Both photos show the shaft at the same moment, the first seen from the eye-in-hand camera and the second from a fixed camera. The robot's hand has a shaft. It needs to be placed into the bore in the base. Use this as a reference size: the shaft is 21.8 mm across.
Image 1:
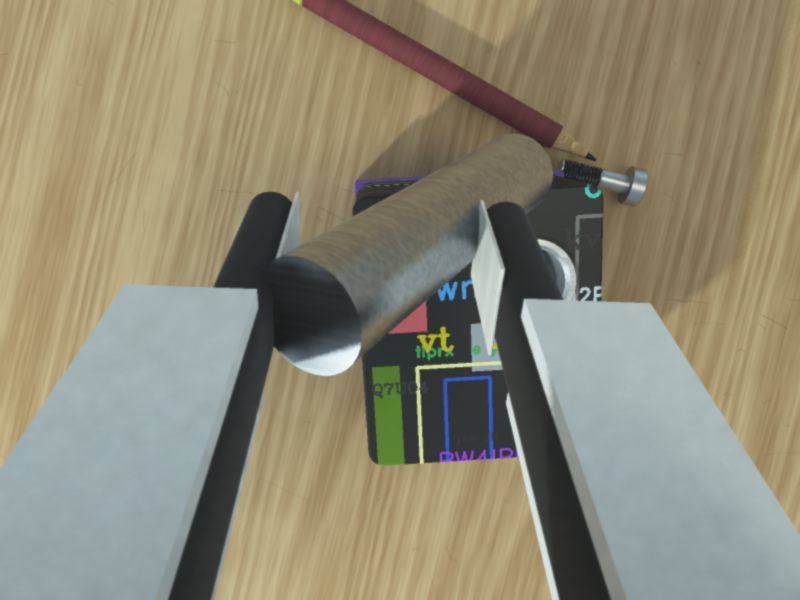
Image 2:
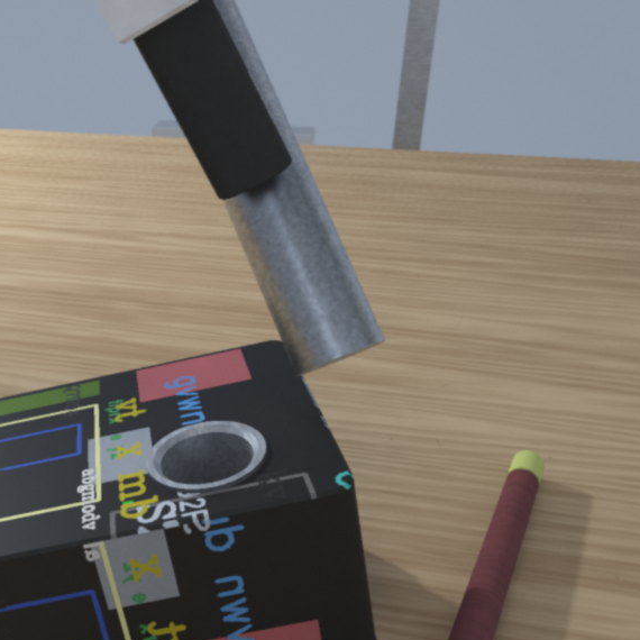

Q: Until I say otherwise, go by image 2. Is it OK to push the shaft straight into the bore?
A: No. Tilt the shaft's tail end 13 deg right and 31 deg to the near side, pivoting on its tip. Shift the shaft 34 mm left and 11 mm to the near side. Then push it straight in.

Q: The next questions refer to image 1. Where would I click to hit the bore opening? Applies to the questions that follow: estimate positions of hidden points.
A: (531, 283)

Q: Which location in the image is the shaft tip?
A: (515, 172)

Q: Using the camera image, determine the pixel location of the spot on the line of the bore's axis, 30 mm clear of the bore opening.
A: (556, 309)

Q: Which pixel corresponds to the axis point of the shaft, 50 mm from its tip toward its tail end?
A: (434, 228)

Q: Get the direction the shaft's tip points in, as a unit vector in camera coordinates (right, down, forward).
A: [0.49, -0.39, 0.78]

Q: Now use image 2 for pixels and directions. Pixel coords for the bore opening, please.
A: (205, 453)

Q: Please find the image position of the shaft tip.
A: (340, 358)

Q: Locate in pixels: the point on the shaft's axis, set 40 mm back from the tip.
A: (273, 204)

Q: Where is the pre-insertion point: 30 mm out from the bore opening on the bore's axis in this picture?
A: (181, 338)

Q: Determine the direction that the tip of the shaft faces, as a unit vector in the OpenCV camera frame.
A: [0.36, 0.92, -0.17]

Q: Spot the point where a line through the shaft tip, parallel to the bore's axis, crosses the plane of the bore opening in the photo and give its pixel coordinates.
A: (347, 406)

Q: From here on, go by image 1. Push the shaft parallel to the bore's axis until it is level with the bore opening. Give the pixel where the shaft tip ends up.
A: (506, 170)
